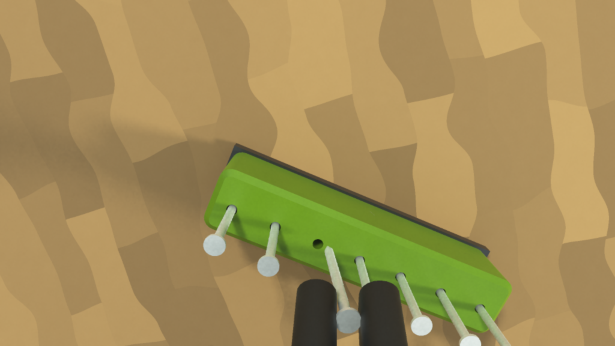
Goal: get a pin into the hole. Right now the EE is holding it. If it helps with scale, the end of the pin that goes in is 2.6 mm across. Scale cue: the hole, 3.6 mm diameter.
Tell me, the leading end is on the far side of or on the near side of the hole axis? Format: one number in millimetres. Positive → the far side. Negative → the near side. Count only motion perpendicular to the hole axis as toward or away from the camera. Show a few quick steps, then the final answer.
Leading end at (327, 246), hole at (317, 244)
Gap along the axis ≈ 6.5 mm
Pushed straight in, it lands at (326, 238)
Its miss has a component of 5.0 px to the near side
Scale that way ≈ 2.86 px/mm
Offset = 5.0 / 2.86 = 1.7 mm
So: -1.7

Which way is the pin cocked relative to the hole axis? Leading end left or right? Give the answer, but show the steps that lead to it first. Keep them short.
Leading end at (327, 246)
30 mm back along its center line: (340, 292)
If it were straight, that would be at (333, 295)
The difference has a component of 7.4 px right
At about 4.04 px/mm, that's 7.4 / 4.04 = 1.8 mm
Its tail end leans asin(1.8 / 30) = 3° that way, so its leading end points left
So: Left

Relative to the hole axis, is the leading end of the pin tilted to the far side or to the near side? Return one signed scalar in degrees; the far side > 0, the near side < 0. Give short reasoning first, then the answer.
If it were straight, the pin would be seen about 24° from end-on
It's seen about 23° from end-on
Its tail end leans 24 - 23 = 1° to the near side, so its leading end points to the far side
So: 1

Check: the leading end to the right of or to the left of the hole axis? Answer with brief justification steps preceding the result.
Leading end at (327, 246), hole at (317, 244)
Gap along the axis ≈ 6.5 mm
Pushed straight in, it lands at (326, 238)
Its miss has a component of 9.2 px right
Scale that way ≈ 3.07 px/mm
Offset = 9.2 / 3.07 = 3.0 mm
So: Right

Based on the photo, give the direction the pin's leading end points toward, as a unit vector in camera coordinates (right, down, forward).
[-0.06, -0.22, 0.97]

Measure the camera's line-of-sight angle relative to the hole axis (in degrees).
23 degrees

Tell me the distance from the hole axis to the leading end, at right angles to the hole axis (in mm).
3.5 mm

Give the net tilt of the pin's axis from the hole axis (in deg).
4 degrees
